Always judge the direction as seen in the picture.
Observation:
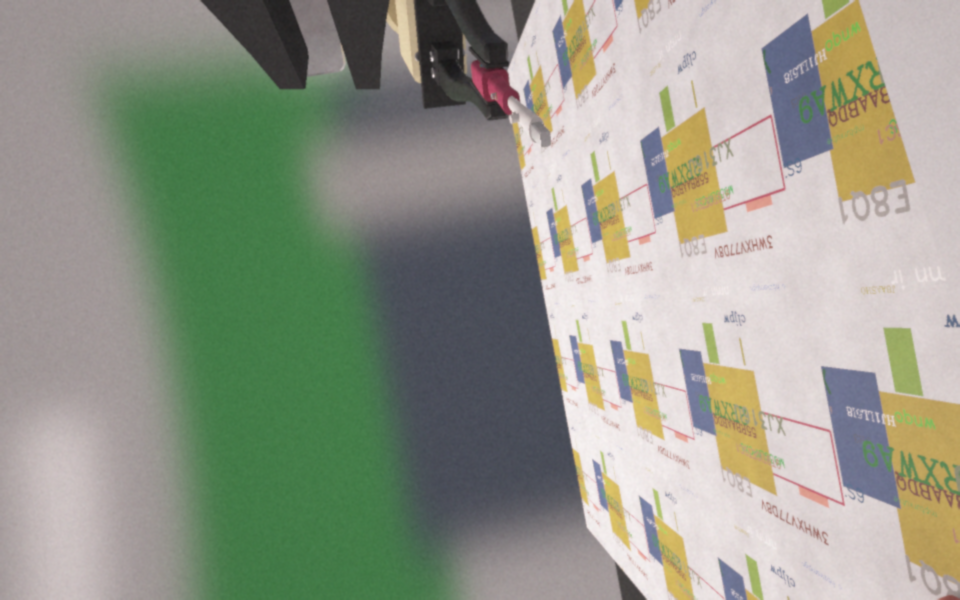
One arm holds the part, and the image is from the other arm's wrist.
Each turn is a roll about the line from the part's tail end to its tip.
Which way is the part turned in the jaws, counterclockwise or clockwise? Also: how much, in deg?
Counterclockwise, 5°
